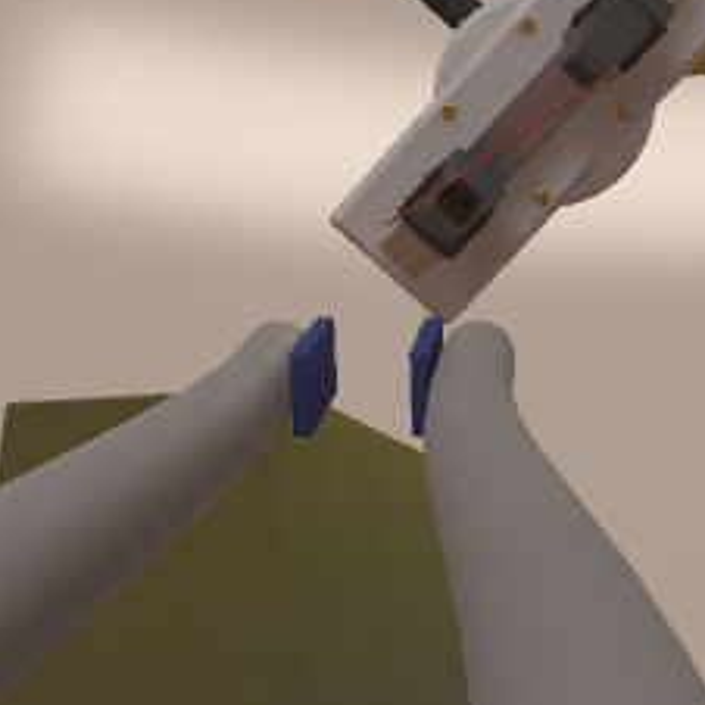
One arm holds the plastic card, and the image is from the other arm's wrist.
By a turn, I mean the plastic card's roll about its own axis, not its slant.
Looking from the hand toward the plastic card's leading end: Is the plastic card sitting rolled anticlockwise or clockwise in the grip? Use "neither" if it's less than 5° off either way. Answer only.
anticlockwise
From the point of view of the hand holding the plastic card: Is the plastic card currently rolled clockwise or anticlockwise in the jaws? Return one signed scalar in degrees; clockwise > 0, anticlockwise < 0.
-13.4
